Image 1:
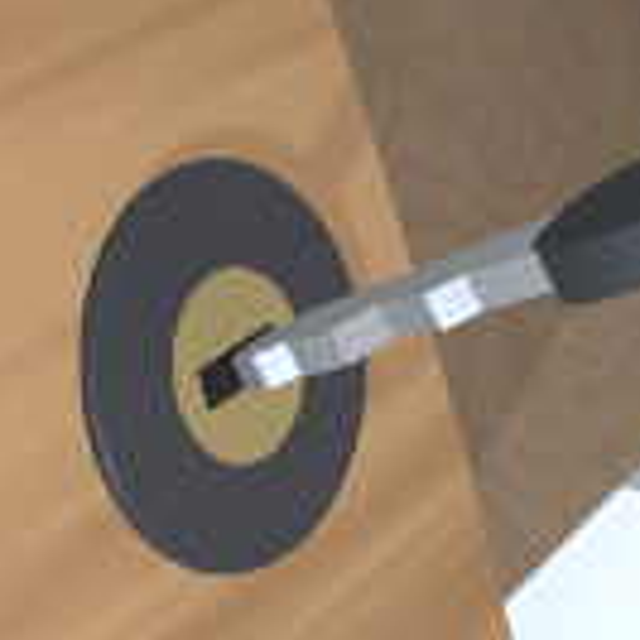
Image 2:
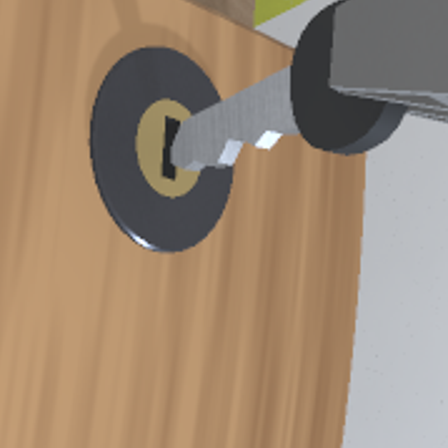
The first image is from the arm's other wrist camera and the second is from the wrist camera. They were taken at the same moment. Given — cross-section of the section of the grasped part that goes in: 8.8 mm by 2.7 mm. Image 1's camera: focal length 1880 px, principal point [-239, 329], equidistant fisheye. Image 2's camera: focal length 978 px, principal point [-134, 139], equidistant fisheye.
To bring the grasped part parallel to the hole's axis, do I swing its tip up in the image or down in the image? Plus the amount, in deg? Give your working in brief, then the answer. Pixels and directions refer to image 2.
Tip at [179, 156]
30 mm back along its center line: [313, 93]
If it were straight, that would be at [345, 134]
The difference has a component of 44.8 px up in the image
At about 8.01 px/mm, that's 44.8 / 8.01 = 5.6 mm
Its back end leans asin(5.6 / 30) = 11° that way, so its tip points down in the image
=> Up, 11°

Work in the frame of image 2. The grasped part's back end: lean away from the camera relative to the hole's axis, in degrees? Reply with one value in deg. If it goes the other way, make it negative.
-9

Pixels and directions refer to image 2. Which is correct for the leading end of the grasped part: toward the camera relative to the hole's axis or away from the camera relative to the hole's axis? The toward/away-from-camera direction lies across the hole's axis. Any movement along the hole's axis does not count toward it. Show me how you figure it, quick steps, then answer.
Image 2: tip at [179, 156], hole at [170, 148]
Image 1: tip at [249, 367], hole at [240, 365]
Let g be the gap along the axis, d the offset away from image 2's camera, and s the offset downward in image 2
s ≈ 1.4 mm
In image 2 it looks 1.1 mm out along the axis: 0.73 g + 0.68 d = 1.1
In image 1 it looks 0.1 mm across the axis (down is positive): 0.76 d + 0.65 s = 0.1
Solving: g = 2.5 mm, d = -1.1 mm
=> Toward

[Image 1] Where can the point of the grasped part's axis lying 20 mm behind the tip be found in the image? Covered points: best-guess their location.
[466, 285]

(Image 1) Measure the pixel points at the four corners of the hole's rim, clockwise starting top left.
[195, 371], [271, 320], [283, 360], [209, 412]

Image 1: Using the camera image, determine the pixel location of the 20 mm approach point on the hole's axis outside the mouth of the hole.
[456, 357]

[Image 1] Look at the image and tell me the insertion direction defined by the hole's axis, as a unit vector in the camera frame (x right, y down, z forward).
[-0.55, 0.04, 0.84]

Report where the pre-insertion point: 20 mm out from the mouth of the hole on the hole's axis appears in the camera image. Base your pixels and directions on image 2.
[274, 133]

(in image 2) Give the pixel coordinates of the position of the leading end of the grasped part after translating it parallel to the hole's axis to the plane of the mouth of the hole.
[167, 158]

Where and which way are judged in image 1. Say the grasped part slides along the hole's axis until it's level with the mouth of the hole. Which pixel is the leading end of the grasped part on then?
[224, 368]

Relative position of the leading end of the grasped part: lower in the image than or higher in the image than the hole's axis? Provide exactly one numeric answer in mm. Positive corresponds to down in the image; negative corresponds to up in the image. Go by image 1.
+0.1

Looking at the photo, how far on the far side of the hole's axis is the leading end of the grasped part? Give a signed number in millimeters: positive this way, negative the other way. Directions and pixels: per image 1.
-1.8

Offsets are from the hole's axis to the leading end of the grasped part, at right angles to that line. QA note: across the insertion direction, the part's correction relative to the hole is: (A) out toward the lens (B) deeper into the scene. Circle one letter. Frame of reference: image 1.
B
